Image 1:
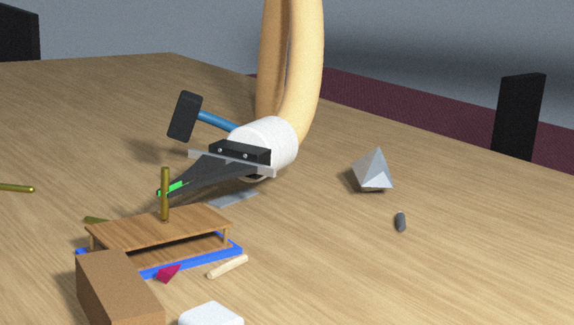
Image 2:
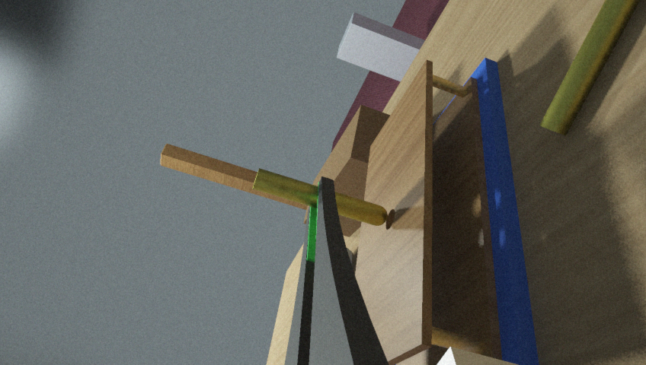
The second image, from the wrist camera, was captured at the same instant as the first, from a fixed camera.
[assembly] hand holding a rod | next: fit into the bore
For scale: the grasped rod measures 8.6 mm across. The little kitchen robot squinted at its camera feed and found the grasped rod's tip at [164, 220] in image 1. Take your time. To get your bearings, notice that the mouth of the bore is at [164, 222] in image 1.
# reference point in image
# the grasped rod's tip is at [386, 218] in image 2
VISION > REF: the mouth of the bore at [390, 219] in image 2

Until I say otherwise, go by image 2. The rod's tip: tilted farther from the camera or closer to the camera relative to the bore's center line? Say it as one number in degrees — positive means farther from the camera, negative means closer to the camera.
0

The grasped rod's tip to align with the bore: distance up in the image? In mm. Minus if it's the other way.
0

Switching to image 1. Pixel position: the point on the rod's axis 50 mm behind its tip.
[165, 173]

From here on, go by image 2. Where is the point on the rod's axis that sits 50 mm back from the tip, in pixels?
[269, 182]

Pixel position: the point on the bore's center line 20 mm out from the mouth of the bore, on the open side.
[345, 205]

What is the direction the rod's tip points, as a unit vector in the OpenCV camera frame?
[0.94, 0.29, 0.17]

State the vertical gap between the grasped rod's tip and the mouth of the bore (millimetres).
2 mm

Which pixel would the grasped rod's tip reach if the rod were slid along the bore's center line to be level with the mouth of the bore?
[390, 219]

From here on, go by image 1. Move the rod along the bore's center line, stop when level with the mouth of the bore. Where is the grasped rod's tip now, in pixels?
[164, 221]
